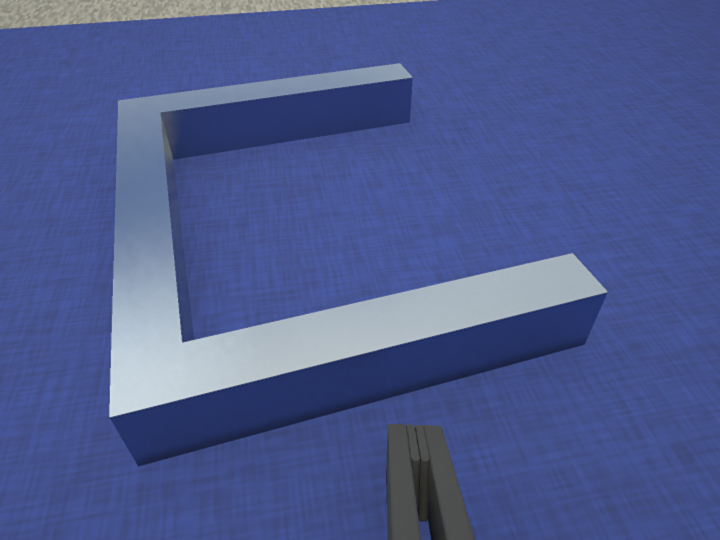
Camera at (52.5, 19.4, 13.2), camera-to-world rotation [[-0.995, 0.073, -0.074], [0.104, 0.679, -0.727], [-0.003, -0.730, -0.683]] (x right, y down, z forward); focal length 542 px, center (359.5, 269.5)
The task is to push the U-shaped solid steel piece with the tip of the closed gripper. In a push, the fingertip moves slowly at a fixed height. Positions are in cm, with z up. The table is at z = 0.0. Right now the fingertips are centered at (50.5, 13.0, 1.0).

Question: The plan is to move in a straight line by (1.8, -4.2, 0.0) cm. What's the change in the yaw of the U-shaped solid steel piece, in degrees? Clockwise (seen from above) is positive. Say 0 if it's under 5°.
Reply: 0

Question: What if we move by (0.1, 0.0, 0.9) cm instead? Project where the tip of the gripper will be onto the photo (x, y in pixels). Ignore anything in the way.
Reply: (413, 433)

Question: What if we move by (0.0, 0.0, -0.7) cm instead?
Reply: (412, 466)

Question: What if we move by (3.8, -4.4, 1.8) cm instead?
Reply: (254, 286)

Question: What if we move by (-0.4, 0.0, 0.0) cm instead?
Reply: (431, 450)
